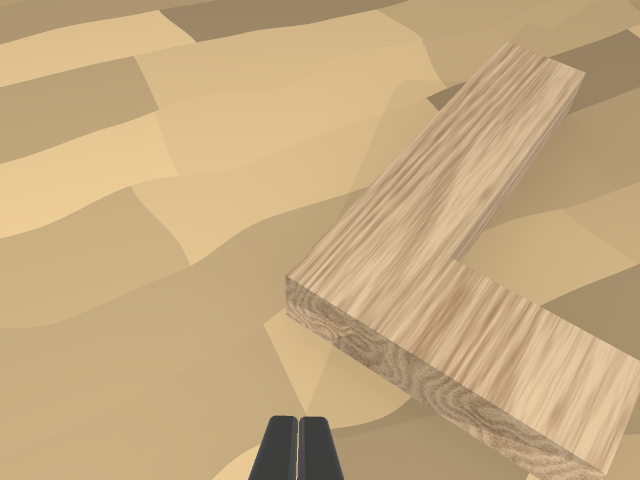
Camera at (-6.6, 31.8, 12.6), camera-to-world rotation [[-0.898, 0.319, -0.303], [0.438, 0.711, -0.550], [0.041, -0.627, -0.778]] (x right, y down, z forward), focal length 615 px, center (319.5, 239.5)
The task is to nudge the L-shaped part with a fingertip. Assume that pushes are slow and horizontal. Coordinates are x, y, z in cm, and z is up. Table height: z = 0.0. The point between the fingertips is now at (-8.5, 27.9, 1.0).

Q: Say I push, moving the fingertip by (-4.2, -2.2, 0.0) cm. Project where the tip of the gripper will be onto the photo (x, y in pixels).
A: (423, 283)

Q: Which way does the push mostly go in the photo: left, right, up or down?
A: up

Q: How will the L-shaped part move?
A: It slides along with almost no turn.

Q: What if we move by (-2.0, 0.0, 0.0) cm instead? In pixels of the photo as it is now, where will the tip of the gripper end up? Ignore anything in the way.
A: (388, 401)

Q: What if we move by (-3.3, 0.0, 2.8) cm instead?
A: (472, 304)

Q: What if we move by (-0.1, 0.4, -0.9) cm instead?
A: (312, 475)
